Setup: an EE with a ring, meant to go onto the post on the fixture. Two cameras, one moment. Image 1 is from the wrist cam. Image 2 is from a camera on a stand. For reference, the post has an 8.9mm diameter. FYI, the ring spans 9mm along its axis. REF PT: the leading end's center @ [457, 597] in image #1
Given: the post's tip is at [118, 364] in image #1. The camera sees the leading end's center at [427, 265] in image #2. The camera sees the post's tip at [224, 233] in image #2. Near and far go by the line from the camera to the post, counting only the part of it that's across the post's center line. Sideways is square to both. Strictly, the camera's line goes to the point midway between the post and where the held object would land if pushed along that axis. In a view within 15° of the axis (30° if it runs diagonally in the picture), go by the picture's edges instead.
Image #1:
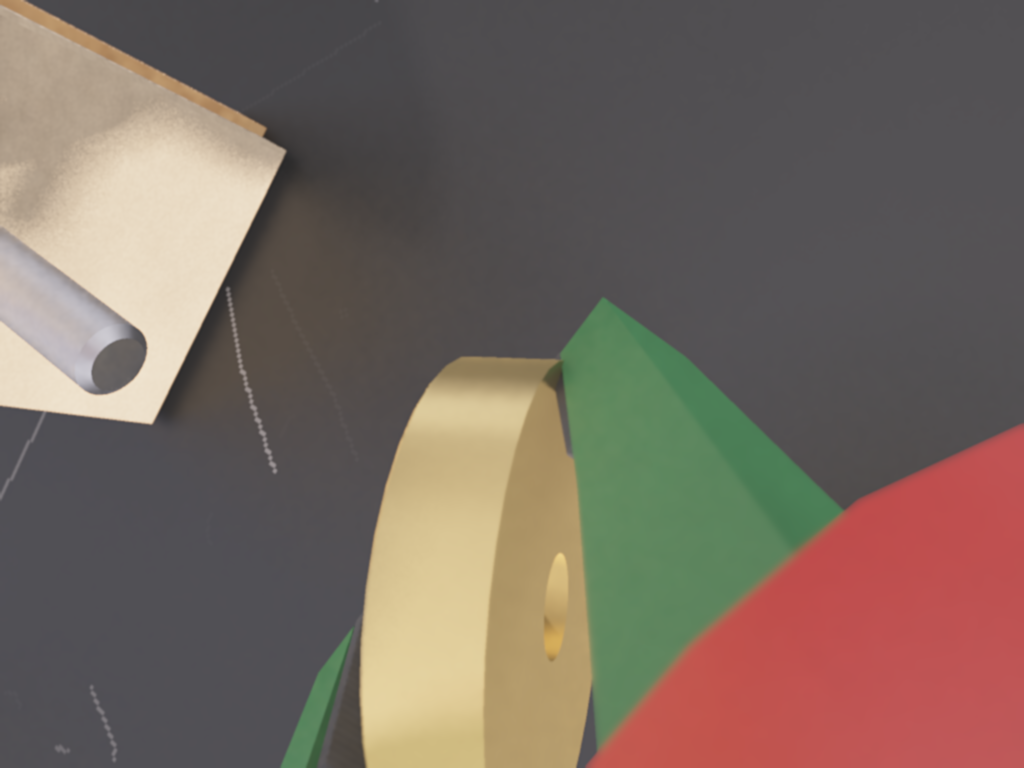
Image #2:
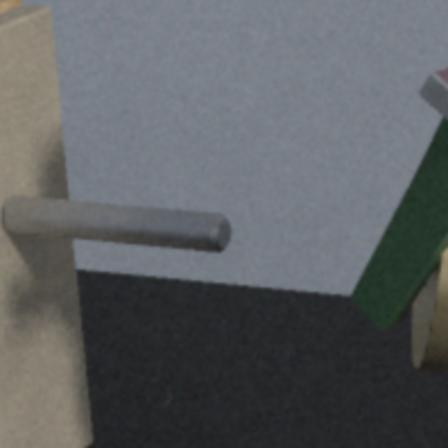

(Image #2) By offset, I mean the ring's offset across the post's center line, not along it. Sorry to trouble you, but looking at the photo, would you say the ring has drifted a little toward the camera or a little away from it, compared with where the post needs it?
away

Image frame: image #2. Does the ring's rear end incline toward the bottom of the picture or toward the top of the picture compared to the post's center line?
down

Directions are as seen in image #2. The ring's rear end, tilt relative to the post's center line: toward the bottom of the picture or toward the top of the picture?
down

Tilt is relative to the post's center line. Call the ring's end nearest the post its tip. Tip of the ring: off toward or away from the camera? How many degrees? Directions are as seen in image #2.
Toward, 30°

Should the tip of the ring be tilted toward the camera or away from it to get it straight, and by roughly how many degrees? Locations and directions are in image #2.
Away from the camera, 30°
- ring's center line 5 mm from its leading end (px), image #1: [510, 602]
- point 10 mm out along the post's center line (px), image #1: [173, 408]
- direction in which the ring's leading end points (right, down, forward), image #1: [-0.96, -0.04, 0.26]
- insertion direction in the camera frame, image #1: [-0.76, -0.46, 0.46]
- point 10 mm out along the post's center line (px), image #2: [264, 237]
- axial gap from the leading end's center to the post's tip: 47.8 mm
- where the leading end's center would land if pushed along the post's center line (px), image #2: [228, 246]
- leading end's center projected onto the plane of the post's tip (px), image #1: [147, 359]

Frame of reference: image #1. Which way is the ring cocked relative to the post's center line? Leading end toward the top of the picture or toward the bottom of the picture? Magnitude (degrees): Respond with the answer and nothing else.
down, 30°

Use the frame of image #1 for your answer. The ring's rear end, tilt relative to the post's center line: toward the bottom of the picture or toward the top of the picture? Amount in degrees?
up, 30°

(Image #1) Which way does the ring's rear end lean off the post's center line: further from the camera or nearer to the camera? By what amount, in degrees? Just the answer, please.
further, 2°

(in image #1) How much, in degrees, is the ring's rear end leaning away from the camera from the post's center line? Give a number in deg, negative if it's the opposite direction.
+2

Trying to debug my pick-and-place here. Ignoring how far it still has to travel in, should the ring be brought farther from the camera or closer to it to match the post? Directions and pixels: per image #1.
Closer

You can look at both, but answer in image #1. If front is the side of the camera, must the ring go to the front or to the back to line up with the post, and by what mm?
To the front, 2.7 mm.
